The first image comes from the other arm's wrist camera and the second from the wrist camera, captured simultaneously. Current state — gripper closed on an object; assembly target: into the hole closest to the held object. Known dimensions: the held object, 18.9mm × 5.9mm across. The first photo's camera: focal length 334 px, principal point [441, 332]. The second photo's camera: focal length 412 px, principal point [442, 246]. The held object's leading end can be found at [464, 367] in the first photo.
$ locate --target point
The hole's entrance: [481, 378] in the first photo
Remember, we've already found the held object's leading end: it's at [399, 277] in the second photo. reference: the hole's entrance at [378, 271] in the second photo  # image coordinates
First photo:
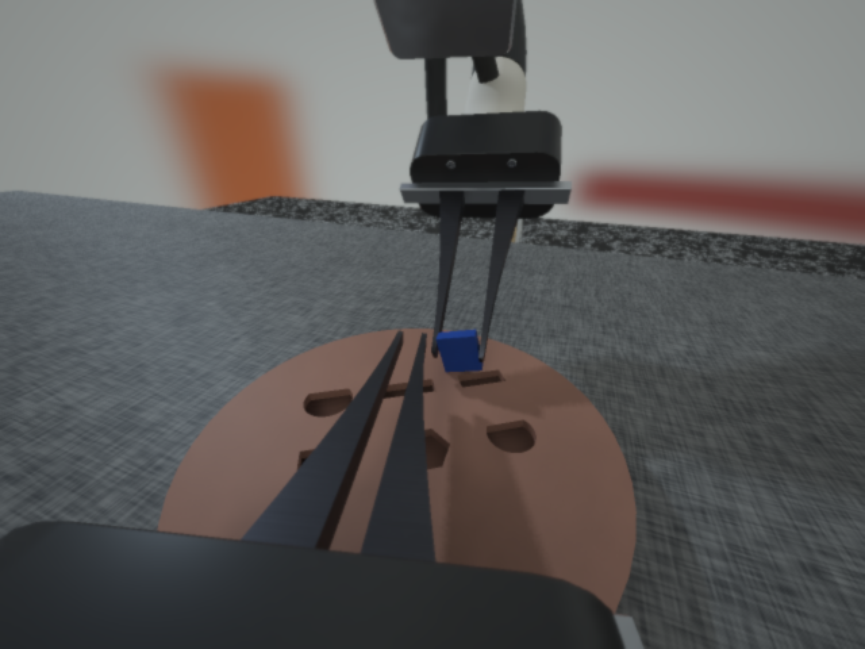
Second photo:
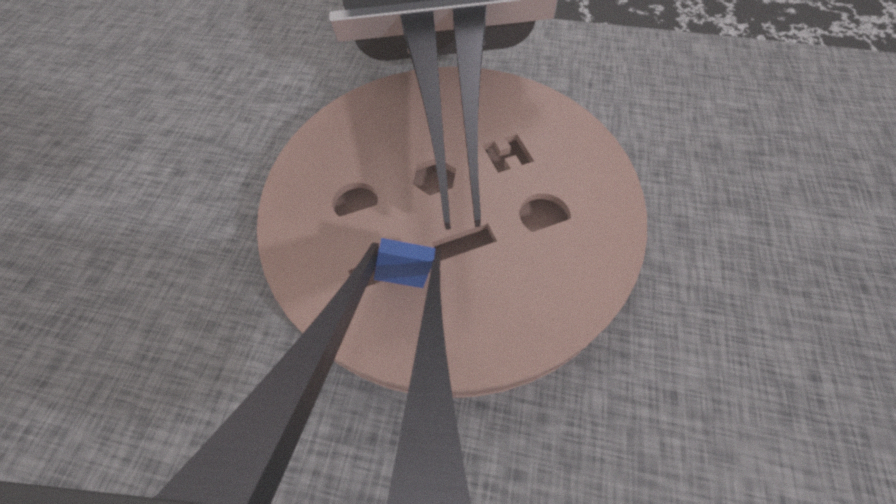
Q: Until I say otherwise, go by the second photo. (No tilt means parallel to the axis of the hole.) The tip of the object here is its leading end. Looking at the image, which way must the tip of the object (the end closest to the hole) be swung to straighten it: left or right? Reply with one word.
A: right
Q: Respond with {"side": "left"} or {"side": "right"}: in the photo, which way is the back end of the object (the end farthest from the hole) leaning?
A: {"side": "right"}
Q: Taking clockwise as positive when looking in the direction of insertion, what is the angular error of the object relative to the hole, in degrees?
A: 25.9°
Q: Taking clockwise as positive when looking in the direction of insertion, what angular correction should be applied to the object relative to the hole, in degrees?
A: -25.9°
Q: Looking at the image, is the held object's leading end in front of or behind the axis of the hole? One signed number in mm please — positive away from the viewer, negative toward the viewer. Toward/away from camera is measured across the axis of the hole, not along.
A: -6.7
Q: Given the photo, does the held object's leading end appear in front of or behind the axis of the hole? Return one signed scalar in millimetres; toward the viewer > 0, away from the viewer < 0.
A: +6.7
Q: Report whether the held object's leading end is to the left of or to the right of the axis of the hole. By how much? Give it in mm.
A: right, 6.9 mm
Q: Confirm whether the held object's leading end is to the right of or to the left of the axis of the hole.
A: right
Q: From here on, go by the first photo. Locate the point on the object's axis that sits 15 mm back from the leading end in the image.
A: [458, 343]
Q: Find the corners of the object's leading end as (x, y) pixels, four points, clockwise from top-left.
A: [447, 365], [483, 363], [482, 370], [445, 372]
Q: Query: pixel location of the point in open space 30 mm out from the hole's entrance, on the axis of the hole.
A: [486, 325]
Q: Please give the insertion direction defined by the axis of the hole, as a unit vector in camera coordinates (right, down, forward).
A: [-0.02, 0.86, 0.51]
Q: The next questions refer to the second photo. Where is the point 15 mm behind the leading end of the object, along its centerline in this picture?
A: [405, 258]
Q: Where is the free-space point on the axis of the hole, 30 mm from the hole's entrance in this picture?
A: [363, 231]
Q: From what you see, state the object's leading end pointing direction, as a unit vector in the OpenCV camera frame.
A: [-0.21, 0.52, 0.83]
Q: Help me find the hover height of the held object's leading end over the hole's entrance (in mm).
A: 2.5 mm
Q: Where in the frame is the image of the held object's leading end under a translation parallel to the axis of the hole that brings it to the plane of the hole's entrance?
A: [400, 280]
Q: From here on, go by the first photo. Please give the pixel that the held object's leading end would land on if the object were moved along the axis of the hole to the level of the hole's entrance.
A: [464, 371]
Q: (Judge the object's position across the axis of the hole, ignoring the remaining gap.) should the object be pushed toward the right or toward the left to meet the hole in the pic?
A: toward the right
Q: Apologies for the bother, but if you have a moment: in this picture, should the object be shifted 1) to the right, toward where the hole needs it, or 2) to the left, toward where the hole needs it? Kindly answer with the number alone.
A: 1
